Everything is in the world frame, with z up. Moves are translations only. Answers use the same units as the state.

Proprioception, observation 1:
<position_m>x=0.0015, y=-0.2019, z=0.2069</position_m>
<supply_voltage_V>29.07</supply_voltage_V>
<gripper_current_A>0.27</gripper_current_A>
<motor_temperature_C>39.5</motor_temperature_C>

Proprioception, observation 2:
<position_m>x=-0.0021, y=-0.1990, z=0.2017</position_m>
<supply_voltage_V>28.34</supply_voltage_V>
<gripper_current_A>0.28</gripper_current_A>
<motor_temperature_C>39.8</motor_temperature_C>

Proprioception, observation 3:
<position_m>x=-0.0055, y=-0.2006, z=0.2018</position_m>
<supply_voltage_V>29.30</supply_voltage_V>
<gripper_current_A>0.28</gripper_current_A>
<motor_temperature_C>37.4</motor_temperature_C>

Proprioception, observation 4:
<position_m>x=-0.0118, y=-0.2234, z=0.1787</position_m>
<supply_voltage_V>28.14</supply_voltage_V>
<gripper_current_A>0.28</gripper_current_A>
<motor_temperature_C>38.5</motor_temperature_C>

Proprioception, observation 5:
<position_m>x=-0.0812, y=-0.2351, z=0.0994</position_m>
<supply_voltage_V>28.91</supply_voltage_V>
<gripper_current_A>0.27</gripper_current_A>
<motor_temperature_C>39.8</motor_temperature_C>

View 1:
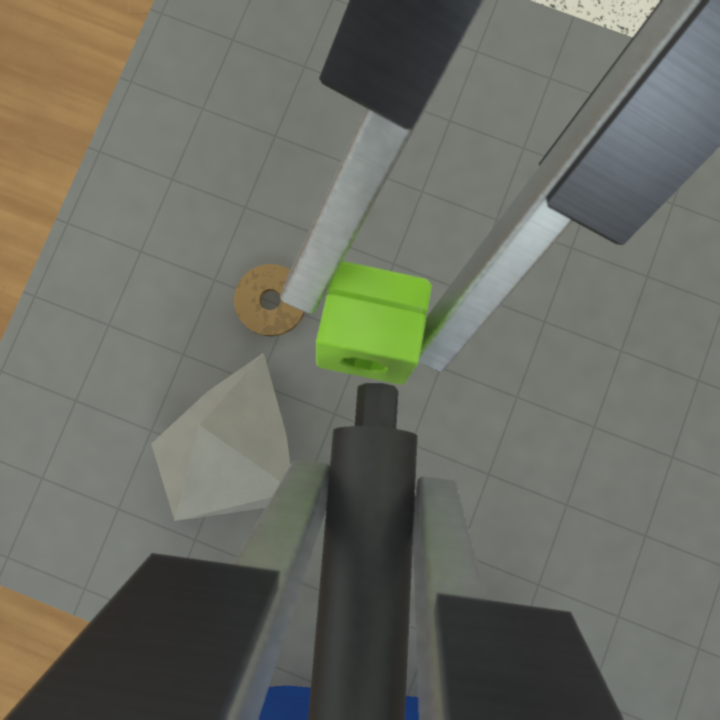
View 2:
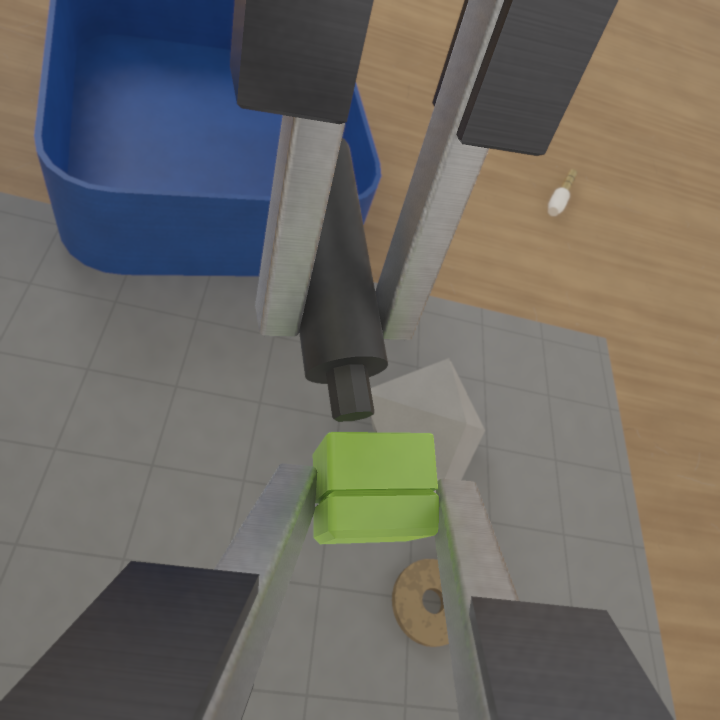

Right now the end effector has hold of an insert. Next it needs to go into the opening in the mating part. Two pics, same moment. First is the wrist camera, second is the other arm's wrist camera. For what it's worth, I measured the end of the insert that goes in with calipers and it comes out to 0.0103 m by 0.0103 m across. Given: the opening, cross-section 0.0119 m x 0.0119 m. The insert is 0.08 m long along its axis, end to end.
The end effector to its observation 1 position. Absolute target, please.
x=0.0015, y=-0.2019, z=0.2069
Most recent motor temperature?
39.8 C
